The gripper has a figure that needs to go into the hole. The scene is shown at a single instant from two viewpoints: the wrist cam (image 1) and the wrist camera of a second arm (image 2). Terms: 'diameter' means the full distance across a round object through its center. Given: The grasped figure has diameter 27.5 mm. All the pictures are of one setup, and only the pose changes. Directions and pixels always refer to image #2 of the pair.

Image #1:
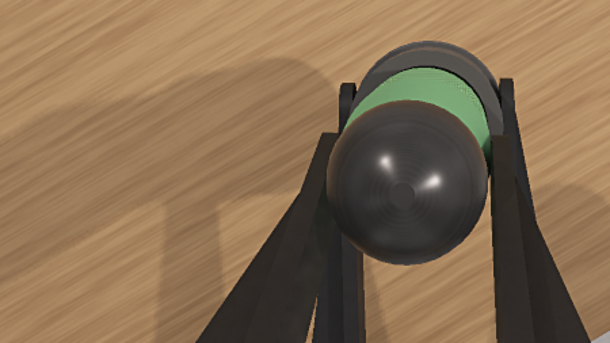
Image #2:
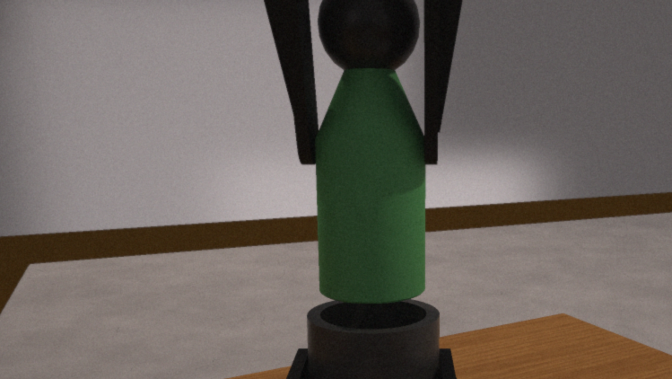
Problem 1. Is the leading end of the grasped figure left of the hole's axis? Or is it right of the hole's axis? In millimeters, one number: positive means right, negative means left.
-0.2
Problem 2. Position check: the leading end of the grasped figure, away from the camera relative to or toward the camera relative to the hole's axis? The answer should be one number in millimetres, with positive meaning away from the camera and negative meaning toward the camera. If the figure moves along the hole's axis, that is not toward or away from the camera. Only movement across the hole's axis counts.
0.1
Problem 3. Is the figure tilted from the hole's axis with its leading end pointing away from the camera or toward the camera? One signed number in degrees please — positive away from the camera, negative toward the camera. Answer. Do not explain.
0

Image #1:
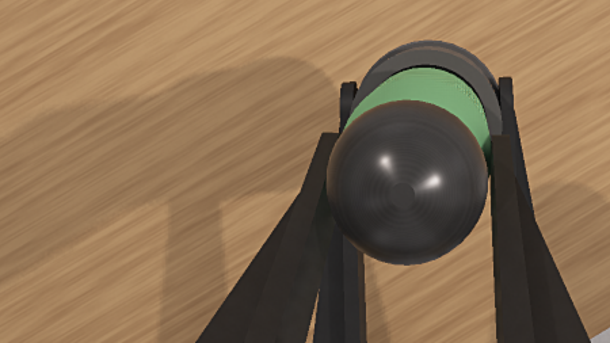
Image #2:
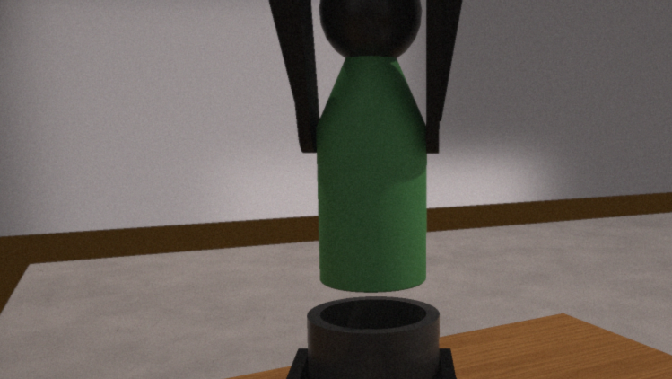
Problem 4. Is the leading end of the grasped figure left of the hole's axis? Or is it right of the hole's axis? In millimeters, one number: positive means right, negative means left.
0.0
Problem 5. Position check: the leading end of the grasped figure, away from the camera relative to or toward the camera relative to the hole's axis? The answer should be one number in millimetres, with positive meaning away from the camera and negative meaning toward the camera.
0.0
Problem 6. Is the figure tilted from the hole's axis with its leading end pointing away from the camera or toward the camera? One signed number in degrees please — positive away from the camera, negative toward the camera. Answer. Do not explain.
0

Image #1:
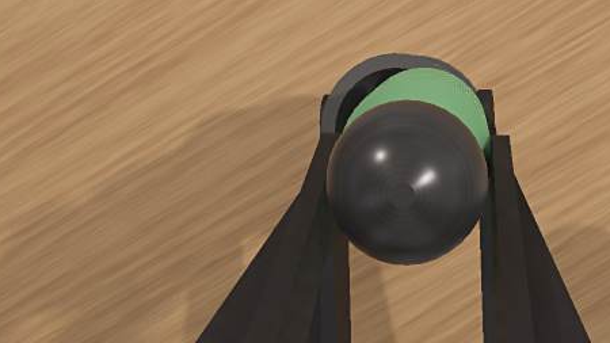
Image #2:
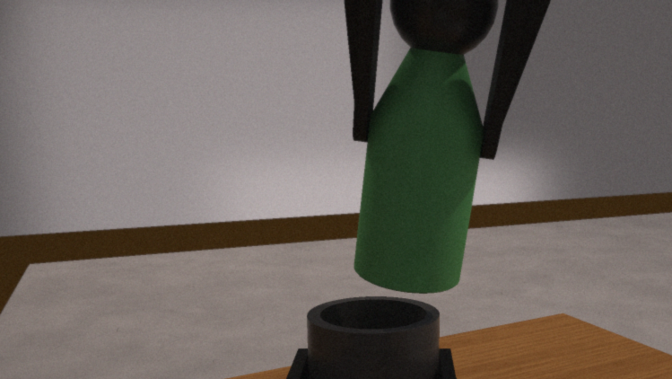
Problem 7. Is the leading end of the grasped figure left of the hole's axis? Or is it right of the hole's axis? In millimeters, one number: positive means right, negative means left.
8.7
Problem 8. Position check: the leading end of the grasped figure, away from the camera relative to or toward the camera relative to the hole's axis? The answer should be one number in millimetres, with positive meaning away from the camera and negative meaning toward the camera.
-1.0
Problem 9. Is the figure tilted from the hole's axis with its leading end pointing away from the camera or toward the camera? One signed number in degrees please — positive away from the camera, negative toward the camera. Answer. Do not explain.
7

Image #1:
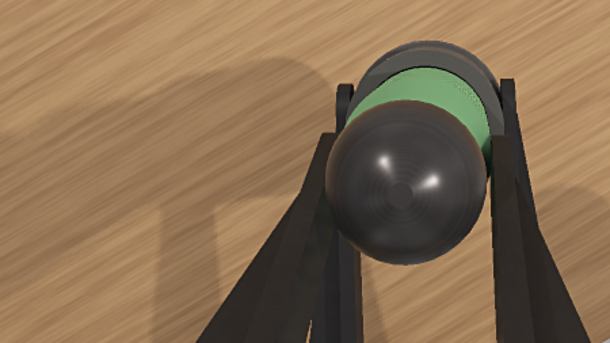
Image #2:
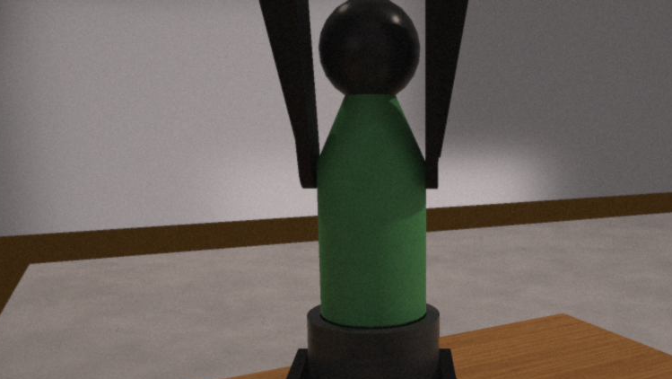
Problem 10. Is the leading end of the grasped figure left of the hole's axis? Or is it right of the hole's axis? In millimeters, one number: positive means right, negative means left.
0.1
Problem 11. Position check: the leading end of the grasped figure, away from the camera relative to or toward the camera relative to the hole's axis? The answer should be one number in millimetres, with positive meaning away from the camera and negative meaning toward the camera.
-0.2
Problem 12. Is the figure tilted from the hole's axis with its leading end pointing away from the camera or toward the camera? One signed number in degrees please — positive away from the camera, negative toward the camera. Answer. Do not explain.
0

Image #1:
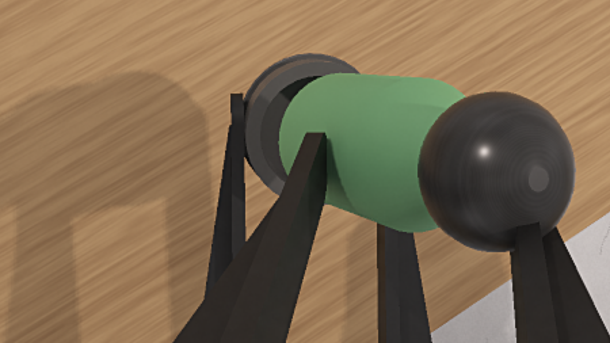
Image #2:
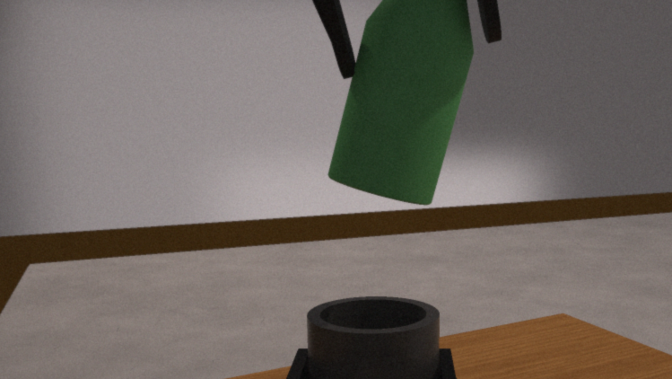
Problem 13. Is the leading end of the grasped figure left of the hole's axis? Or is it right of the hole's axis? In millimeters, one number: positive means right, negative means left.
1.8
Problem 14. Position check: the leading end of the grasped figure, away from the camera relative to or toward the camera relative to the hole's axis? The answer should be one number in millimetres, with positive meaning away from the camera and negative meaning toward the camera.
2.1
